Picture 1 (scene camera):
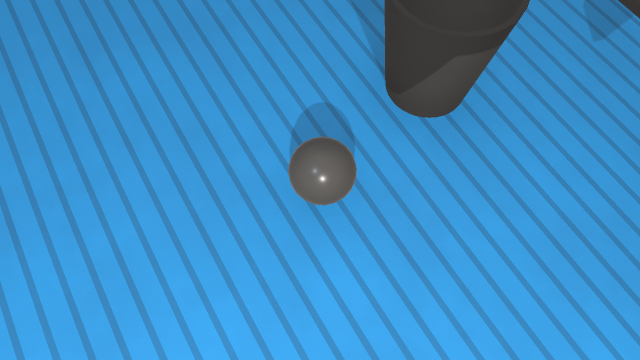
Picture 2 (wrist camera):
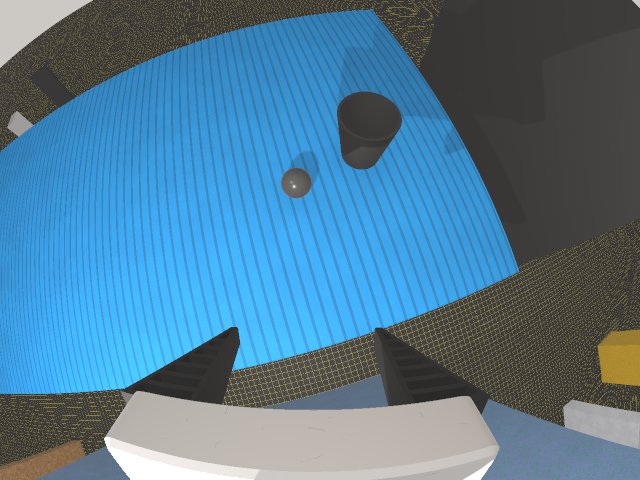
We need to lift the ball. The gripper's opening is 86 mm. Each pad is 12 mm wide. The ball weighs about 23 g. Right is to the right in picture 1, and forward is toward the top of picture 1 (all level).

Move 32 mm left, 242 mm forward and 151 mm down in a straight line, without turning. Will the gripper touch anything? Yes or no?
Yes
